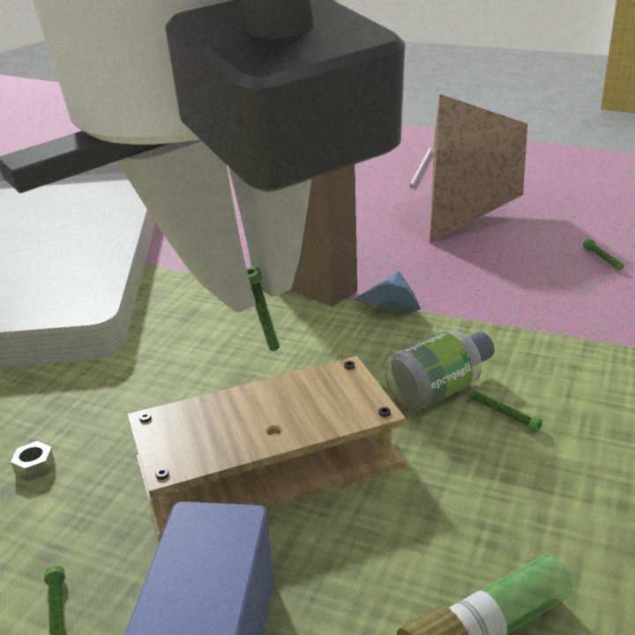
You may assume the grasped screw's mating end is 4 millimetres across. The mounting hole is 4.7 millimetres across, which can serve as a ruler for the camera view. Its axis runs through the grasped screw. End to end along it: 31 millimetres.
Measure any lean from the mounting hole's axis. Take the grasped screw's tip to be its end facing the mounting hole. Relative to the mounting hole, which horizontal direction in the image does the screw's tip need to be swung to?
Left

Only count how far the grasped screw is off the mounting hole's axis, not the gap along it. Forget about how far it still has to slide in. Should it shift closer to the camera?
Yes

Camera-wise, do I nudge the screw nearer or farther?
nearer

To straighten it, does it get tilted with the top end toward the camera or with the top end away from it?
Top away

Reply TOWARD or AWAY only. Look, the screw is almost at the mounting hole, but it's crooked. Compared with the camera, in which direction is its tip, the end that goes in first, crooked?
AWAY

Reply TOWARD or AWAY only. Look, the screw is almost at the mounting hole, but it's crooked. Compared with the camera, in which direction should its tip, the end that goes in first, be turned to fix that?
TOWARD

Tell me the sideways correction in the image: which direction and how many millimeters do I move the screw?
Left, 2.7 mm
